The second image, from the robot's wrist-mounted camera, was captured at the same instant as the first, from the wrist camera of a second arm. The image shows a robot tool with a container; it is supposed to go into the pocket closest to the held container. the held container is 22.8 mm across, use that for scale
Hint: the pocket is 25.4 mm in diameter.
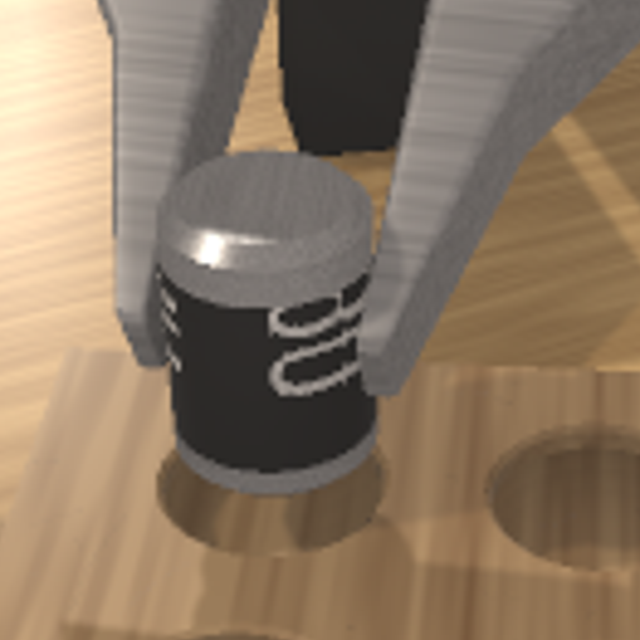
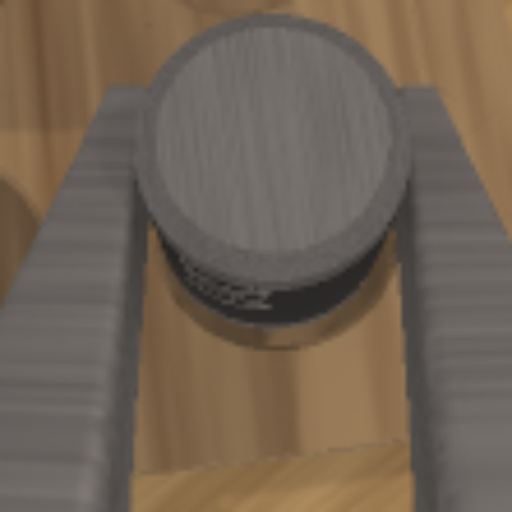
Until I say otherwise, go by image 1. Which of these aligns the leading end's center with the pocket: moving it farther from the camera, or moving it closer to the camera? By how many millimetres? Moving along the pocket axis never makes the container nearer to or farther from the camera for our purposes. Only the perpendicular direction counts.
0 mm

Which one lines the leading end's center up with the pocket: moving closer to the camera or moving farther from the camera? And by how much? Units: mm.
0 mm
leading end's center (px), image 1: x=277, y=444
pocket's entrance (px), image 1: x=273, y=480
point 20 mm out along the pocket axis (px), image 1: x=266, y=337
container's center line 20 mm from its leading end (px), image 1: x=269, y=298
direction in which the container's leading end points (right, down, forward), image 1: [-0.03, 0.80, 0.60]
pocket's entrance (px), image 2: x=276, y=226
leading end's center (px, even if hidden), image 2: x=271, y=222
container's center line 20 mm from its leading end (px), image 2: x=272, y=176
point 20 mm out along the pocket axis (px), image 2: x=277, y=183
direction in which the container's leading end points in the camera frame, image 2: [0.00, 0.42, 0.91]
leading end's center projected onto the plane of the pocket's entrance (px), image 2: x=271, y=232
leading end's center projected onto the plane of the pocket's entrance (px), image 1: x=279, y=477
